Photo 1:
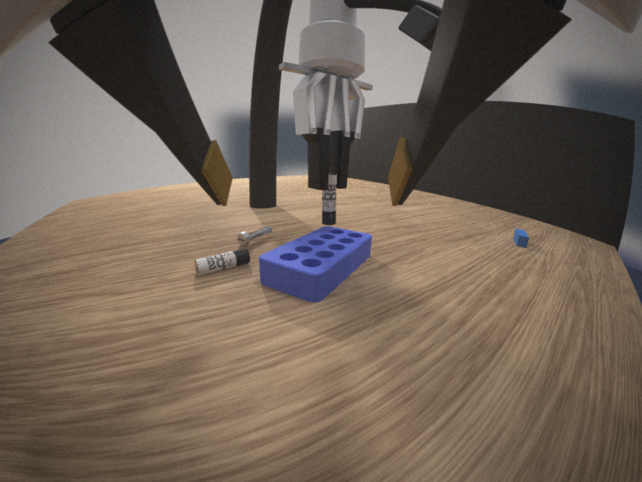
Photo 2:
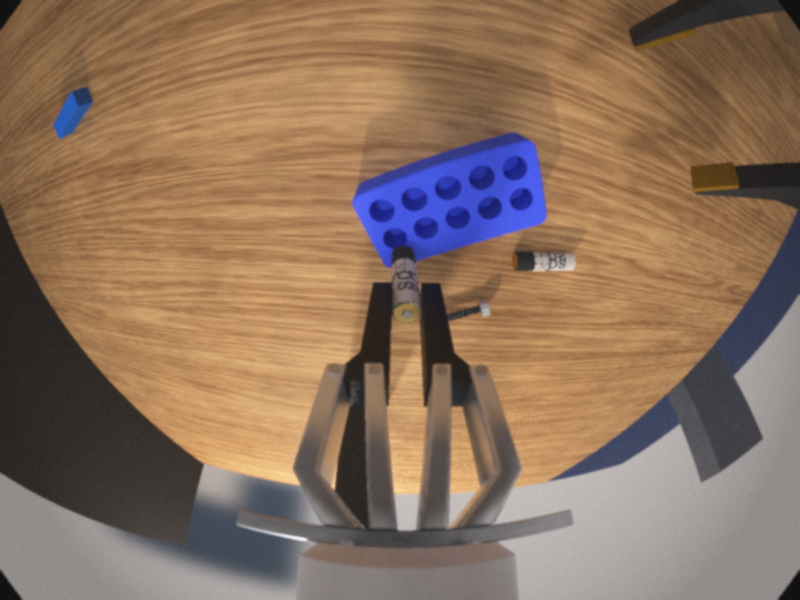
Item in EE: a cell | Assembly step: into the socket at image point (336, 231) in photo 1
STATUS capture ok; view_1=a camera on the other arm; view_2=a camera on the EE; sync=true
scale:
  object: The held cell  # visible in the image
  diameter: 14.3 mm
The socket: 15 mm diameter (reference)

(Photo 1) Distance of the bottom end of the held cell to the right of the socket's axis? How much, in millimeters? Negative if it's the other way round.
-8

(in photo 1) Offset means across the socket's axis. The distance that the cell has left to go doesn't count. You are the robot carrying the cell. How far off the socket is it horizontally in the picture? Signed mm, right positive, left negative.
-8 mm

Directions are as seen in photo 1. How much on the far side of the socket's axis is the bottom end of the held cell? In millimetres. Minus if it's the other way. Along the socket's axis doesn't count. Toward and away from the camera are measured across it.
2

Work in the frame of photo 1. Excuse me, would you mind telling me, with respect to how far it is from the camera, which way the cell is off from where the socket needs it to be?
Too far from the camera

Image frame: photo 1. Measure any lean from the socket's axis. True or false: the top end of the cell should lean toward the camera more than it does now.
False
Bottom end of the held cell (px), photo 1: (328, 223)
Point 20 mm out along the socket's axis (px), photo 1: (337, 212)
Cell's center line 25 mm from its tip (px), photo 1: (329, 199)
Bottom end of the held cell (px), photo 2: (403, 255)
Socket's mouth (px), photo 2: (395, 238)
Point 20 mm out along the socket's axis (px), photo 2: (394, 256)
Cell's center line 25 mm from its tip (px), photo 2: (404, 280)
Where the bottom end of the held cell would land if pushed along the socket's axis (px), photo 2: (403, 248)
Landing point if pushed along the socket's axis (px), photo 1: (328, 230)
